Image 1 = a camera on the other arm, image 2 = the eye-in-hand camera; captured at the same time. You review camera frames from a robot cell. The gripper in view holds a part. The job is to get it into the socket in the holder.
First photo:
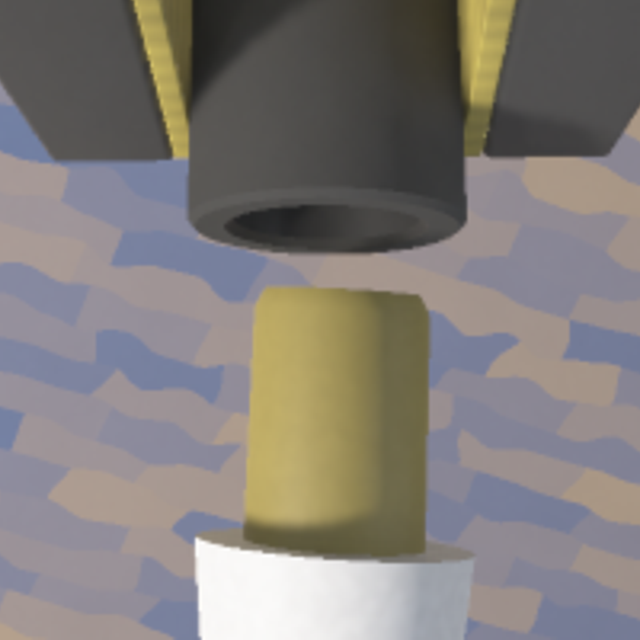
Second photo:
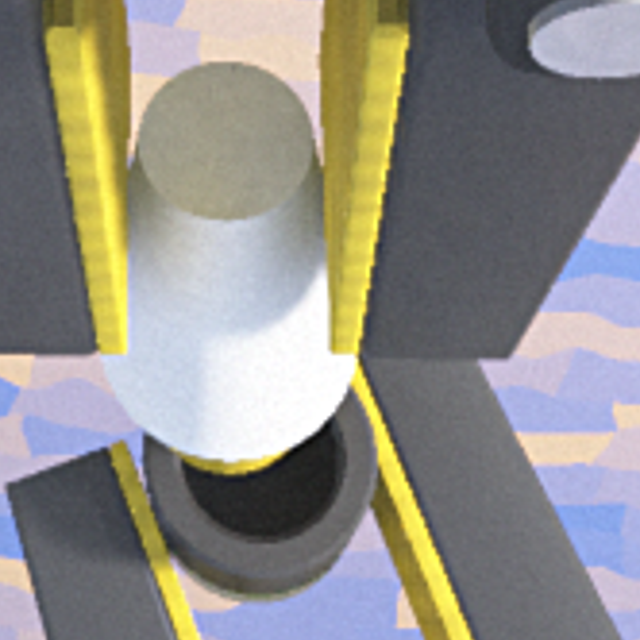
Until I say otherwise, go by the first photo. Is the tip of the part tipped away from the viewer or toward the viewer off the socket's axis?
toward
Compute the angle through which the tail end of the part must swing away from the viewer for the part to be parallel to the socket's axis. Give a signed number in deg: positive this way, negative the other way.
-8
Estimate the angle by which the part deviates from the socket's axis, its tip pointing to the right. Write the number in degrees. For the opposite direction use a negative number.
3
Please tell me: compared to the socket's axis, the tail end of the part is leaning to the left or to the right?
left
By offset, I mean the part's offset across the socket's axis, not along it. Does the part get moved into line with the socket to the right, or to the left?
left
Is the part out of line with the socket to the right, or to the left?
right
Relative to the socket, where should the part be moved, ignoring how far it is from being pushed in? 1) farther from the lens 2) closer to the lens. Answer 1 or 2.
2
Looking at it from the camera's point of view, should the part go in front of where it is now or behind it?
front
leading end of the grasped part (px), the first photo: (342, 291)
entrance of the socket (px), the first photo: (326, 228)
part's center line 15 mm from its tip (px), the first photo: (331, 600)
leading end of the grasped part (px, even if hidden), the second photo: (227, 402)
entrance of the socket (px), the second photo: (259, 454)
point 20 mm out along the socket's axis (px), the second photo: (266, 402)
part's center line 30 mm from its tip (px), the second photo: (225, 208)
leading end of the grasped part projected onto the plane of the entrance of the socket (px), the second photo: (227, 409)
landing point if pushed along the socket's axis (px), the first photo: (342, 241)
